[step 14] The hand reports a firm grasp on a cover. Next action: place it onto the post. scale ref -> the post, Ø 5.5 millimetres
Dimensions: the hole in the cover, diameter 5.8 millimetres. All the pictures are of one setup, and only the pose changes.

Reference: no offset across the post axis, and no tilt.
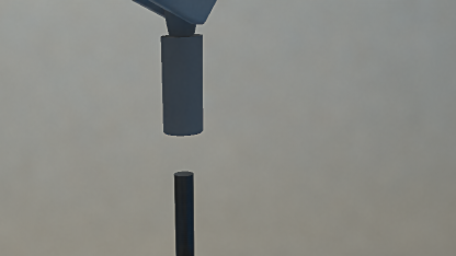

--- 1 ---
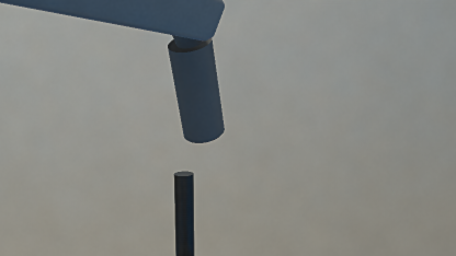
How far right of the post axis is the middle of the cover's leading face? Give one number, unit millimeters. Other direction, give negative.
5.6

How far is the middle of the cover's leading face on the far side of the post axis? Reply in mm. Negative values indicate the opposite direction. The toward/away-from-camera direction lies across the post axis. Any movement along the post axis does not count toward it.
-6.2

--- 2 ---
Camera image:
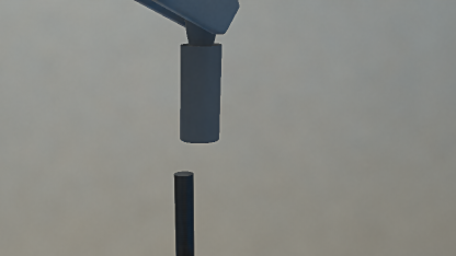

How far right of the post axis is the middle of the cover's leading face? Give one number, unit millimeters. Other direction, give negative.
4.4

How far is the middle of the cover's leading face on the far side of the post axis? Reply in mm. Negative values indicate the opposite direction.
1.6

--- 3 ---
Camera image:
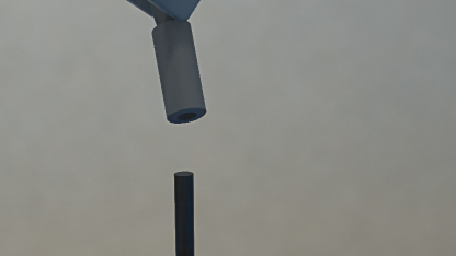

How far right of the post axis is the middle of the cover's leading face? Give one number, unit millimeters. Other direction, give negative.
1.0

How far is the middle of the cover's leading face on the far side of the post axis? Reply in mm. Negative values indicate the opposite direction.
0.3

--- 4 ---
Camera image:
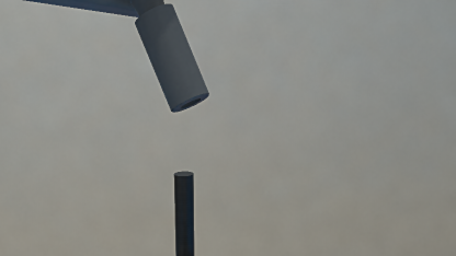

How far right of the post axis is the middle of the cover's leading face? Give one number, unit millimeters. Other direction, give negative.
2.1

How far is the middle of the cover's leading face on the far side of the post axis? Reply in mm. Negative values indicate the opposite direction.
-4.6

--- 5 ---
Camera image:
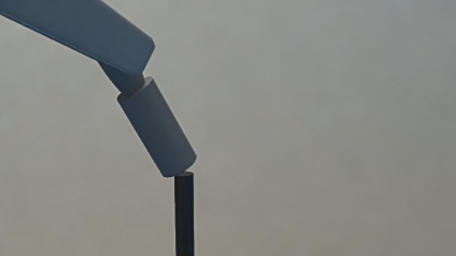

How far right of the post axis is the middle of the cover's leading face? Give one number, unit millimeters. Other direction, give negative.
-1.1

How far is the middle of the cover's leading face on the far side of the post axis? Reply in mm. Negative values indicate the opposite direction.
-1.8
